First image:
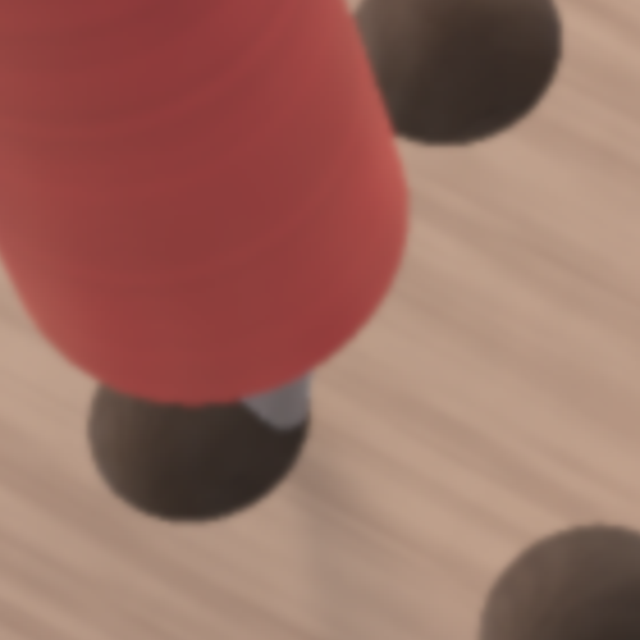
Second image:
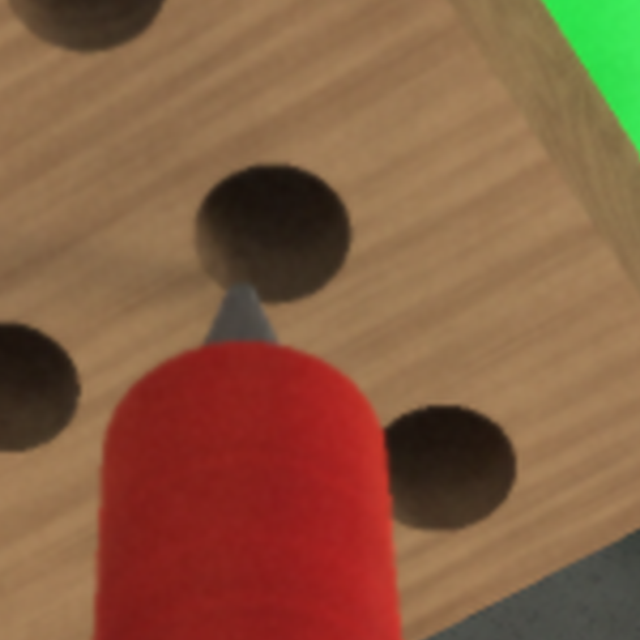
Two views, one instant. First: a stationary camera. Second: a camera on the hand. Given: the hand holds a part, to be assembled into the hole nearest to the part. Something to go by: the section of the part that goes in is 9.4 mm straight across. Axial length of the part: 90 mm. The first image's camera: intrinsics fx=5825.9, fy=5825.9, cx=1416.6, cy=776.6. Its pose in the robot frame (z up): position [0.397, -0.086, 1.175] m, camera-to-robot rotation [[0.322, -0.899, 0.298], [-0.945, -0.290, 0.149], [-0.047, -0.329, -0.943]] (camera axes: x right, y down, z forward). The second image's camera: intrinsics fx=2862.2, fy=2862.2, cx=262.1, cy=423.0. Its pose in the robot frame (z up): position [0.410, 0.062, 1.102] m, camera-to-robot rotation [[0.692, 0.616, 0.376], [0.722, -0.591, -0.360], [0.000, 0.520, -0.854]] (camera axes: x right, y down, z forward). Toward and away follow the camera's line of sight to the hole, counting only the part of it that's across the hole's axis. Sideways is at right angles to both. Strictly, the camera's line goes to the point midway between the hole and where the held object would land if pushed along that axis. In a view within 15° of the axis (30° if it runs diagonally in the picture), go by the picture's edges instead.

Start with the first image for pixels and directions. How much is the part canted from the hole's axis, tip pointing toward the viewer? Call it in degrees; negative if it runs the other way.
1
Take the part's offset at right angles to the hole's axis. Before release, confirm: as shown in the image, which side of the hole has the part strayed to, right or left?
Right
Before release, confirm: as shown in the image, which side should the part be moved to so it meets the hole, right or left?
Left
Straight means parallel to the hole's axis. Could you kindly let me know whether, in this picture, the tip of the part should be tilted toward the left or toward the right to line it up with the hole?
The tip should be tilted toward the right.
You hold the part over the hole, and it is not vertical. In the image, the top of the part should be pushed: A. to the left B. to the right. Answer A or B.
A
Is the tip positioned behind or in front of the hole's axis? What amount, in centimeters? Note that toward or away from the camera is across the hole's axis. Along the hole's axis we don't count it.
In front, 0.2 cm
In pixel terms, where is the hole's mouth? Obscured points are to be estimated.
(199, 418)
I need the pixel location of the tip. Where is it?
(286, 408)
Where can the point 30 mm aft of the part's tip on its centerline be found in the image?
(146, 72)
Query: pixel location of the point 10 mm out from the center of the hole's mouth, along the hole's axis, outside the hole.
(140, 326)
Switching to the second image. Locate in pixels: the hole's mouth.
(272, 234)
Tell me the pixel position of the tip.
(240, 295)
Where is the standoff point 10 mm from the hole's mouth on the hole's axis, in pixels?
(272, 313)
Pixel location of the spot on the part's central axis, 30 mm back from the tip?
(246, 595)
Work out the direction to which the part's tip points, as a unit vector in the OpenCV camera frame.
[-0.02, -0.57, 0.82]
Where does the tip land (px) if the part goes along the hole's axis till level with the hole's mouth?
(240, 286)
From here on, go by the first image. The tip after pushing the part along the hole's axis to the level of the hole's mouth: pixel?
(293, 418)
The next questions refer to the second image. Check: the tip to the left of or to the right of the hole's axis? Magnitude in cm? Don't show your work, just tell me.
Left, 0.2 cm
